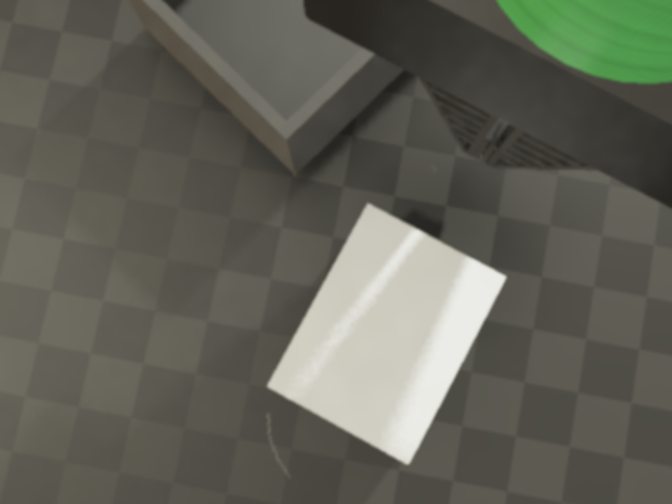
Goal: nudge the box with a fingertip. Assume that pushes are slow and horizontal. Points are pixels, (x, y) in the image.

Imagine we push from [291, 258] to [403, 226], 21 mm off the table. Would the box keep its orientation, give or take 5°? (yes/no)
no
